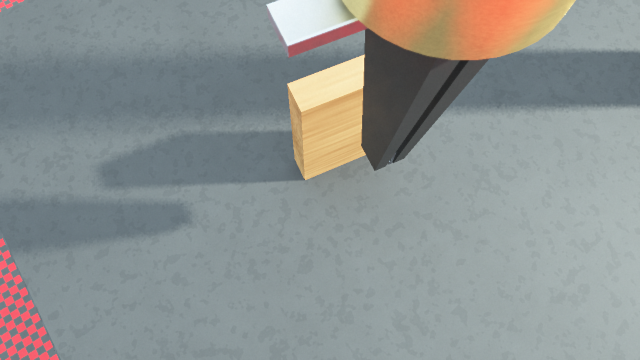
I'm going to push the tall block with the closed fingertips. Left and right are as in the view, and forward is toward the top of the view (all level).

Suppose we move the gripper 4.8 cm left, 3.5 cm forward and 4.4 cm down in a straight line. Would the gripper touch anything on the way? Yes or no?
Yes
